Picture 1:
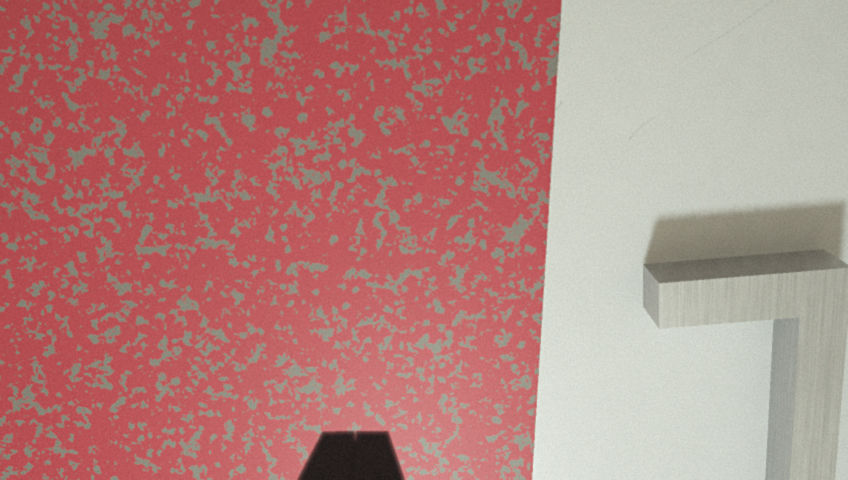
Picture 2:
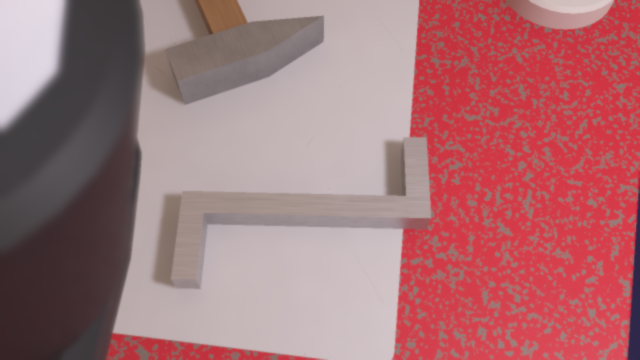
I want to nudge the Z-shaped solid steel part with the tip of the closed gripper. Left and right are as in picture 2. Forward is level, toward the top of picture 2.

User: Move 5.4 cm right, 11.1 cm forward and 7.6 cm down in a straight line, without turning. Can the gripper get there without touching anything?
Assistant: Yes.
